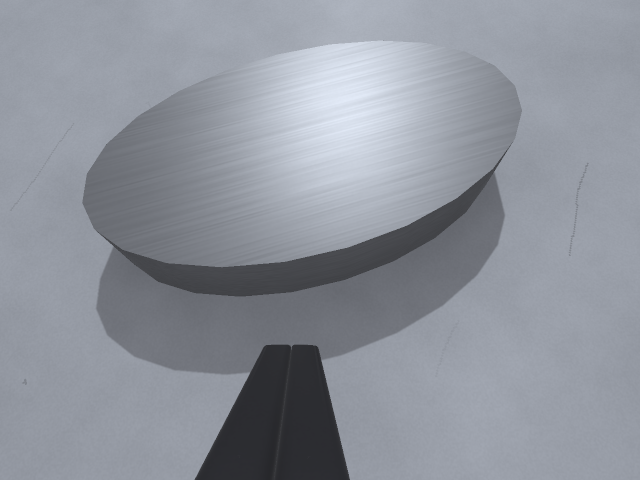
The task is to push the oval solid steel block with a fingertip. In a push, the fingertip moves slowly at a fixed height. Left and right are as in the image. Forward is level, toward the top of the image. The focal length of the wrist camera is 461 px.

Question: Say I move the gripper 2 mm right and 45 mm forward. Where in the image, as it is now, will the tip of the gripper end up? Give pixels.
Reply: (302, 204)

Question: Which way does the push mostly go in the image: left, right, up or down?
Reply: up

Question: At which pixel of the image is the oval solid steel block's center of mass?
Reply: (311, 166)

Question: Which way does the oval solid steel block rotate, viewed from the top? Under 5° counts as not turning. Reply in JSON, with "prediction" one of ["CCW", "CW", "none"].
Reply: {"prediction": "none"}

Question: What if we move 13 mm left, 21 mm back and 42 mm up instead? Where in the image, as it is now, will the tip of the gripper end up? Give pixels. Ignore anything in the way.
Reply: (194, 433)

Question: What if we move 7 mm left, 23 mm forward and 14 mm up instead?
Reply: (263, 253)

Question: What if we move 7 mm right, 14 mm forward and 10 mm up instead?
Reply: (315, 291)
